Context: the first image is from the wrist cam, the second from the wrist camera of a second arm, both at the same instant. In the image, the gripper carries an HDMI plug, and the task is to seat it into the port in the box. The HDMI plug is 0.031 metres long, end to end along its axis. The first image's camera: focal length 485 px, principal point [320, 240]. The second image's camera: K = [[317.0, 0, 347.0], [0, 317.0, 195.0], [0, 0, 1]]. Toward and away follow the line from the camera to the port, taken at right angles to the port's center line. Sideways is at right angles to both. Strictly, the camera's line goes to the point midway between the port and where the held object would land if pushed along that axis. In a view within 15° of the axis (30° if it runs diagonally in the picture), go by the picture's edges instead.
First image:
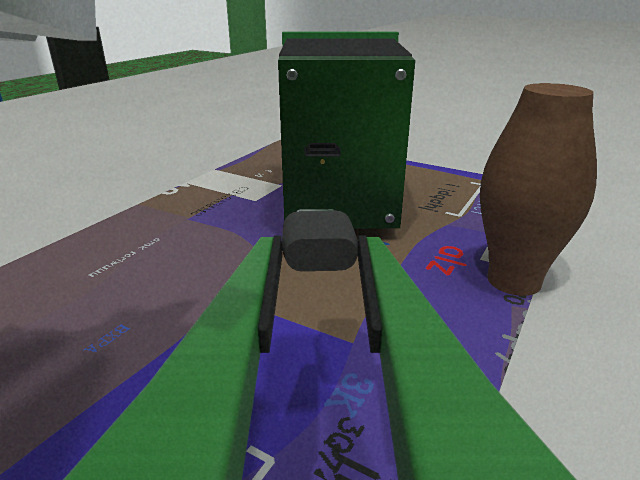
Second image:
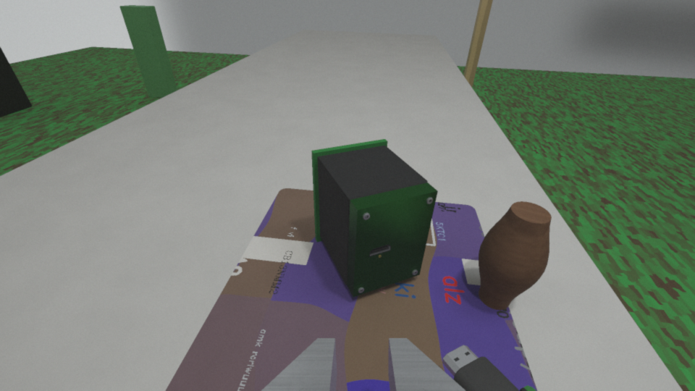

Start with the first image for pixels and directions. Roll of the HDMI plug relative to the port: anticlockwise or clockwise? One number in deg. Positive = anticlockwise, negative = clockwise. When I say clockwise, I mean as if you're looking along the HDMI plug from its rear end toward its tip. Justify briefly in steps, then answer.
Across its tip, its midline runs from [291, 217] to [339, 216]
Matched to the port, that would run from [291, 217] to [339, 216]
So it's rolled about 0°
Answer: 0
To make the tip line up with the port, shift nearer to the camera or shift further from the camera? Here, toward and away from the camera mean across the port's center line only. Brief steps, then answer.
The first image: tip at [315, 216], port at [322, 149]
The second image: tip at [454, 352], port at [380, 250]
Let g be the gap along the axis, d the offset away from the first image's camera, and s the offset to the right in the first image
s ≈ -2.4 mm
In the first image it looks 19.1 mm out along the axis: 0.31 g + 0.95 d + 0.02 s = 19.1
In the second image it looks 55.9 mm out along the axis: 0.79 g + 0.54 d + 0.3 s = 55.9
Solving: g = 74.5 mm, d = -4.2 mm
Answer: further
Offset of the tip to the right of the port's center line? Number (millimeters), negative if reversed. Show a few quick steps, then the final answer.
Tip at [315, 216], port at [322, 149]
Gap along the axis ≈ 75.1 mm
Pushed straight in, it lands at [317, 139]
Its miss has a component of 5.5 px to the left
Scale that way ≈ 2.33 px/mm
Offset = 5.5 / 2.33 = 2.4 mm
Answer: -2.4
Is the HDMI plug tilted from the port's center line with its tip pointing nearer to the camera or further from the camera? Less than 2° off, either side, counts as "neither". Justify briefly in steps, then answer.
If it were straight, the HDMI plug would be seen about 26° from end-on
It's seen about 17° from end-on
Its rear end leans 26 - 17 = 9° nearer to the camera, so its tip points further from the camera
Answer: further
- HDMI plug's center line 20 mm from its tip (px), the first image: [319, 239]
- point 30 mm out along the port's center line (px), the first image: [323, 175]
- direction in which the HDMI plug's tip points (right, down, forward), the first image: [-0.05, -0.33, 0.94]
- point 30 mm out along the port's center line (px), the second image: [405, 284]
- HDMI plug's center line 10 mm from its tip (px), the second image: [471, 370]
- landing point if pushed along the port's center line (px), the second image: [377, 245]
